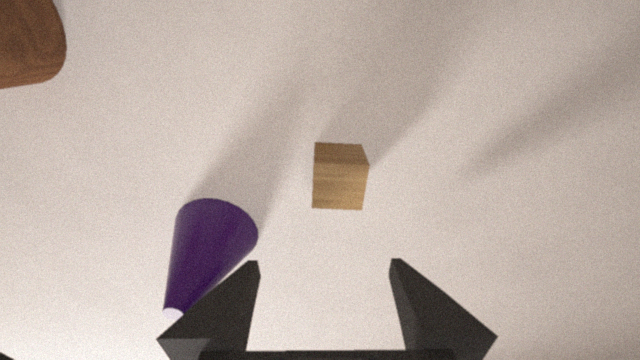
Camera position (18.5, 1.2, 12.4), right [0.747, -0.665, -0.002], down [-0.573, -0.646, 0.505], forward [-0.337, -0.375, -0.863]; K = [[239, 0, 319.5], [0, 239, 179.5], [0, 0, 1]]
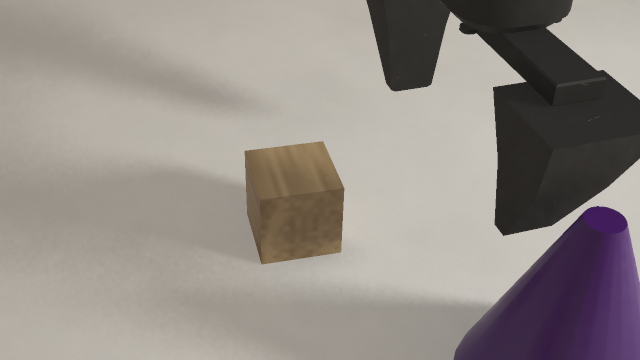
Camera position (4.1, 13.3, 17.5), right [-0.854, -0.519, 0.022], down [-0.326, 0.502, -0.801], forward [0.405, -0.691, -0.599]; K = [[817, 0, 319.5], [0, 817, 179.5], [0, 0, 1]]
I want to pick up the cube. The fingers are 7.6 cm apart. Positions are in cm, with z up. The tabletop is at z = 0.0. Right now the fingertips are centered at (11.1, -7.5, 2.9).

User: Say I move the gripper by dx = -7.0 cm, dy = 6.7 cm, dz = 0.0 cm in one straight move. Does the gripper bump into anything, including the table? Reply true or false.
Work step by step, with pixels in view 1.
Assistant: Path of the gripper's tip: (324, 267) to (156, 262)
Height above the table: 2.9 cm to 2.9 cm
After 1.0 cm, a finger hits the cone at (181, 313).
Answer: true
